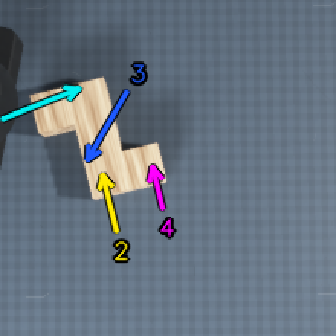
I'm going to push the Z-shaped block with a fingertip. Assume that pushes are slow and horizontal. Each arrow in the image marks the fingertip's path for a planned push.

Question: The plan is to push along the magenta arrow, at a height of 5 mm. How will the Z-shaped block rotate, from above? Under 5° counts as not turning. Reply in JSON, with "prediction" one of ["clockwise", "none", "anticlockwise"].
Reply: {"prediction": "anticlockwise"}
